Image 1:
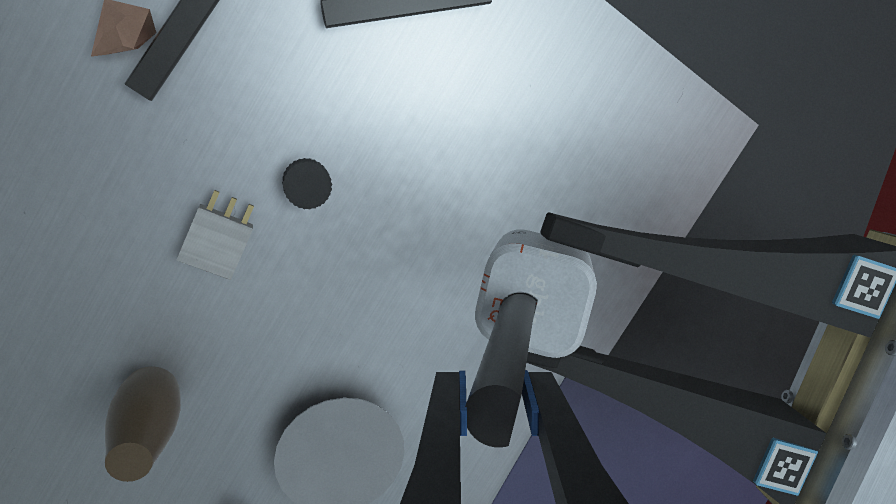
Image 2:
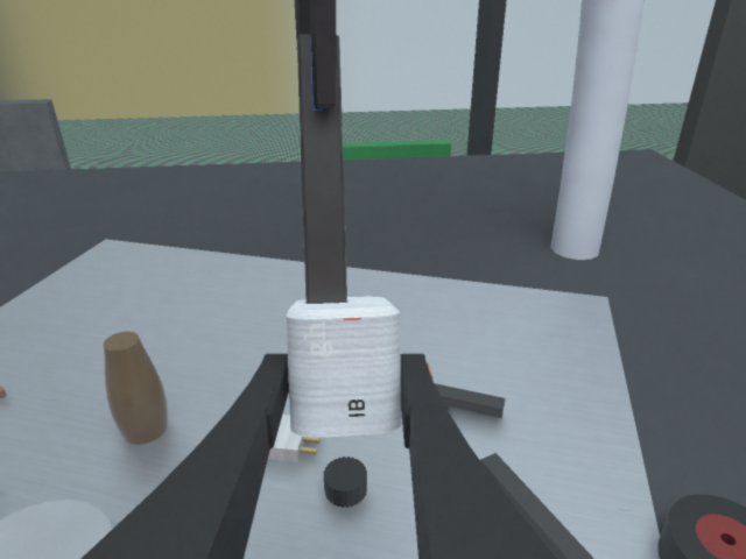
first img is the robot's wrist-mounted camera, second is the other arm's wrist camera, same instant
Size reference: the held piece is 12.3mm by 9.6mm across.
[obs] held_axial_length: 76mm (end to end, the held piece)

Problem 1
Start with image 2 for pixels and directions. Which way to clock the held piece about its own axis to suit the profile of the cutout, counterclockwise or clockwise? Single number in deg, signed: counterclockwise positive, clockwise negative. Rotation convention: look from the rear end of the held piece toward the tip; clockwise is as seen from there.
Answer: 0
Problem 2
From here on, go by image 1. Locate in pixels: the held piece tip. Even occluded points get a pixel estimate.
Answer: (520, 314)
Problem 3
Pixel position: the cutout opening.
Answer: (520, 313)
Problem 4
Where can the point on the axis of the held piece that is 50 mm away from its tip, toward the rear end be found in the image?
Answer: (507, 370)
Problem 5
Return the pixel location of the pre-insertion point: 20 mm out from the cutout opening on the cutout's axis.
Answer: (516, 332)
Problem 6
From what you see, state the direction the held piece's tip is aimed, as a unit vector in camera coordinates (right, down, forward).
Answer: [0.16, -0.16, 0.97]
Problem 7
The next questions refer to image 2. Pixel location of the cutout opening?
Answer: (327, 301)
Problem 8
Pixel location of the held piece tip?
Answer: (326, 301)
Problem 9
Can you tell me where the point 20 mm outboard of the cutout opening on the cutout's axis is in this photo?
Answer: (325, 234)
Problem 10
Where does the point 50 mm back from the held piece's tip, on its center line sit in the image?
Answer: (321, 129)
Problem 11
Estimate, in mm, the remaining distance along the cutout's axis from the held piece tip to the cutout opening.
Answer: 0 mm
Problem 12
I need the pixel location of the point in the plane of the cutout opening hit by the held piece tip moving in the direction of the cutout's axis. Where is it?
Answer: (326, 301)
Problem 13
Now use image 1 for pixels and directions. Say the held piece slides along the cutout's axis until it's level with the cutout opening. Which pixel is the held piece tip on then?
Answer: (520, 314)
